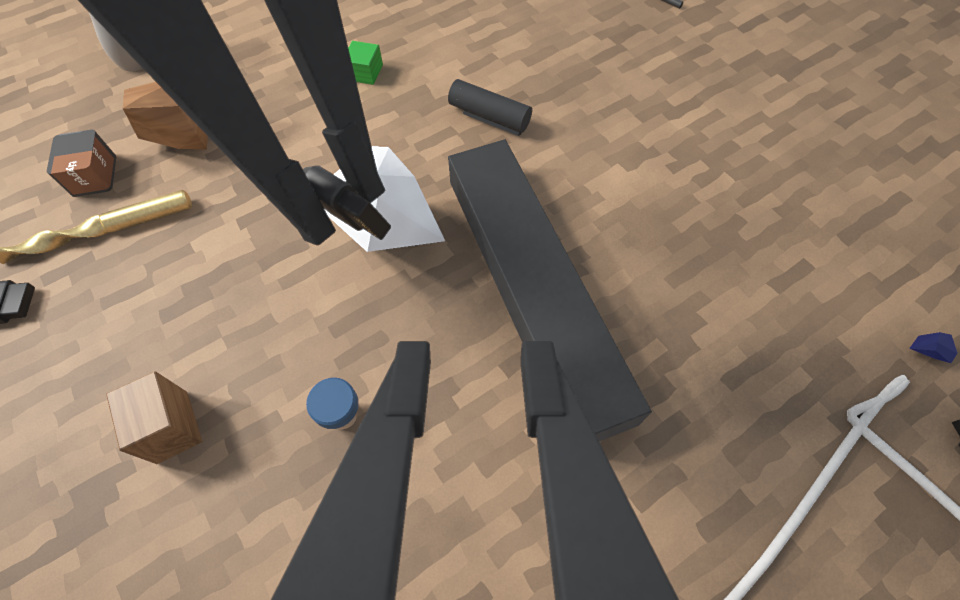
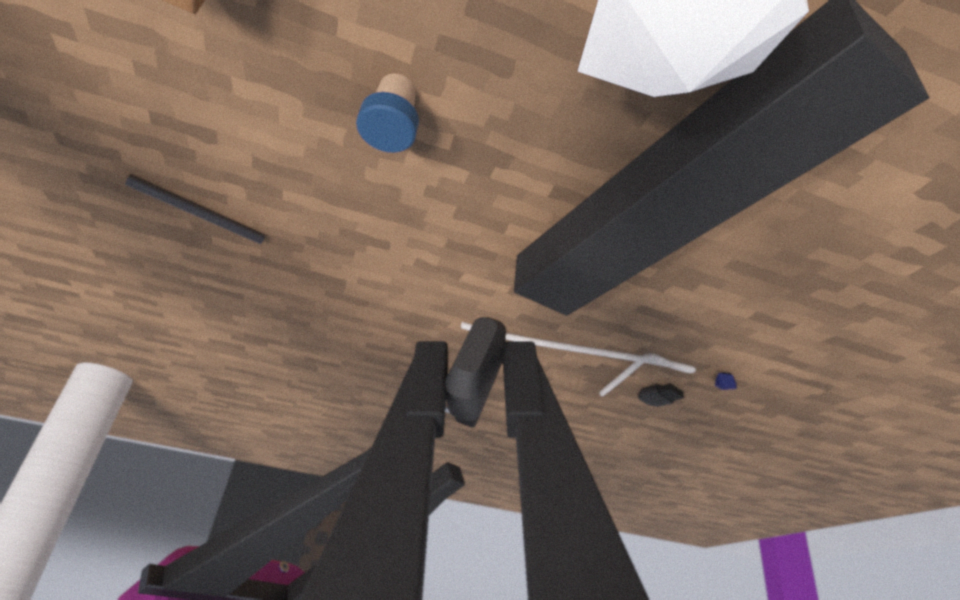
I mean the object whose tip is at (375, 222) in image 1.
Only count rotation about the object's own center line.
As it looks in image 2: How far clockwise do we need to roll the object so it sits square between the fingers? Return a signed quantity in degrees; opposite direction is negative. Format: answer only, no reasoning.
-22
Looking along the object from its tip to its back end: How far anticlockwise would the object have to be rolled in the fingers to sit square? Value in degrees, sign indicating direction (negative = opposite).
-22
